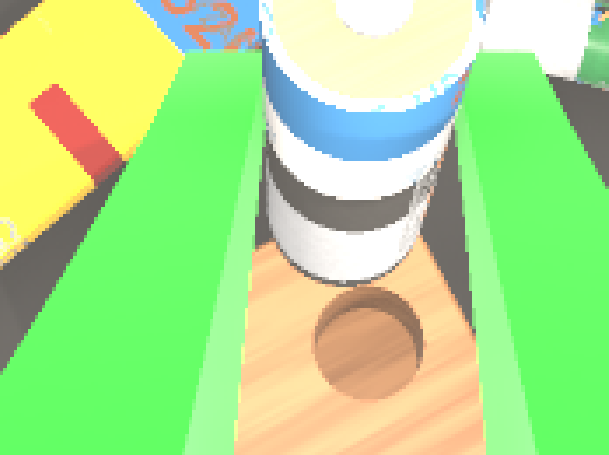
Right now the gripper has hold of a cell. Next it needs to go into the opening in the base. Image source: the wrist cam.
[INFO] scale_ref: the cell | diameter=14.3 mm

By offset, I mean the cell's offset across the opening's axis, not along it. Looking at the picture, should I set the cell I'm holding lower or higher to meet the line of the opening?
lower
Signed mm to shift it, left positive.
-3.8 mm
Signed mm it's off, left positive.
3.8 mm
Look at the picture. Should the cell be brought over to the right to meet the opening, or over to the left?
right
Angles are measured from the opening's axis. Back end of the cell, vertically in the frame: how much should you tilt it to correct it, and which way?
2°, down
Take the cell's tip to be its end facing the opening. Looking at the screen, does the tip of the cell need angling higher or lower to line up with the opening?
Higher
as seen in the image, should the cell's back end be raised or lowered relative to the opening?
it should be lowered.
